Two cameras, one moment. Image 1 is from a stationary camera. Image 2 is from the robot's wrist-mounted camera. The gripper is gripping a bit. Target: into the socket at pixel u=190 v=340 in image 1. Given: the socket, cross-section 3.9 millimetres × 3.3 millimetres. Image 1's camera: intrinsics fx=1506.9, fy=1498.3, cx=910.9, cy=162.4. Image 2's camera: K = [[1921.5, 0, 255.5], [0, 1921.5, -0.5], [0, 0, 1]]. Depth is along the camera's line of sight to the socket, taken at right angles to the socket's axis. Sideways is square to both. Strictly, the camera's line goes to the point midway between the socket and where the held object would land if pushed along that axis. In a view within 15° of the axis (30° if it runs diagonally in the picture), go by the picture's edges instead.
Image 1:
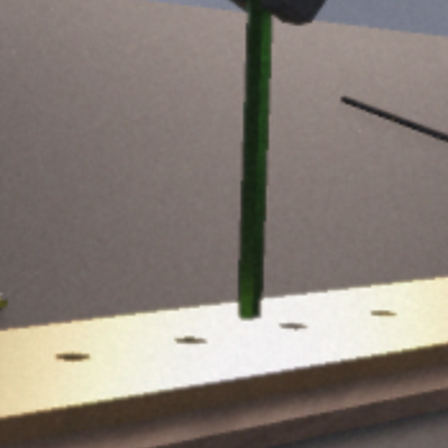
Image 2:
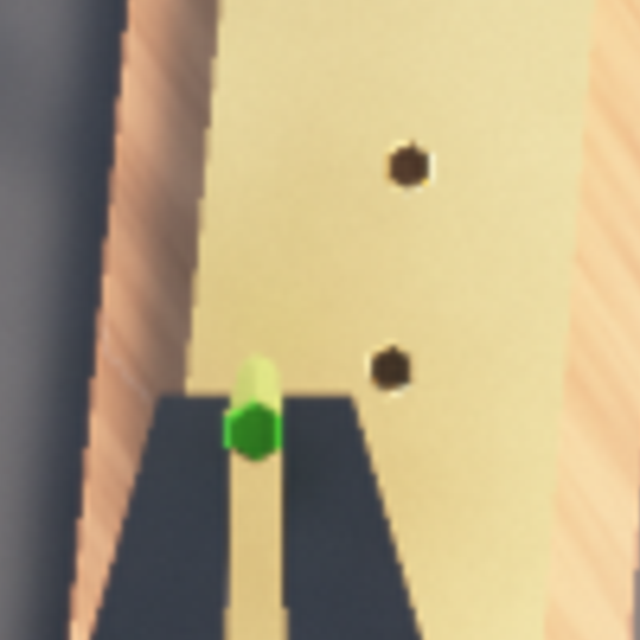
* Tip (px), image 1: (249, 317)
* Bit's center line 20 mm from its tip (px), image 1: (254, 166)
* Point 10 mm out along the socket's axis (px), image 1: (198, 266)
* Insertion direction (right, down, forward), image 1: [-0.16, 0.98, 0.12]
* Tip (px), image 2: (257, 375)
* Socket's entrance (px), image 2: (391, 370)
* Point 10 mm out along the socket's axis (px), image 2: (400, 389)
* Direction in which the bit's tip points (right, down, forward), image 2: [0.00, 0.14, 0.99]
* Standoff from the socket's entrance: 6 mm
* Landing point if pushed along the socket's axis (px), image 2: (257, 364)
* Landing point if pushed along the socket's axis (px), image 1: (244, 360)
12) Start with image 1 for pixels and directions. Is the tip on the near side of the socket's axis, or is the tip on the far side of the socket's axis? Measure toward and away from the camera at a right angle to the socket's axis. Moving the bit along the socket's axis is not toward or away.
Near side
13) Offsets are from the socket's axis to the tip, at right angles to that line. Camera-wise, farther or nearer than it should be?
Nearer
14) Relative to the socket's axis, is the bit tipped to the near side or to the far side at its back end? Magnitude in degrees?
4° to the near side
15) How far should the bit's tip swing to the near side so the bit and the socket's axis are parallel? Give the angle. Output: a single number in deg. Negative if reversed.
4
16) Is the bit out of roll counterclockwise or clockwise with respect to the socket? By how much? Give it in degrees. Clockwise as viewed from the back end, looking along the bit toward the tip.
Unclear from this view: probably between 1° clockwise and 36° counterclockwise. I'd look again from closer, or from another side.
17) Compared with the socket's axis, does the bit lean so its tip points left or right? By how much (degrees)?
4° right
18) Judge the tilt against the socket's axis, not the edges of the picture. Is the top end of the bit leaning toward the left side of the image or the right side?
Left side
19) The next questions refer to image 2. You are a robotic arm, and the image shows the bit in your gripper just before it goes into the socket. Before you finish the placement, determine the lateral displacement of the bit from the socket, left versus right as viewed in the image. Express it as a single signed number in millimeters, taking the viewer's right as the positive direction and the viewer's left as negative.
-10 mm
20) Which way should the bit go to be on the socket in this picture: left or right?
right
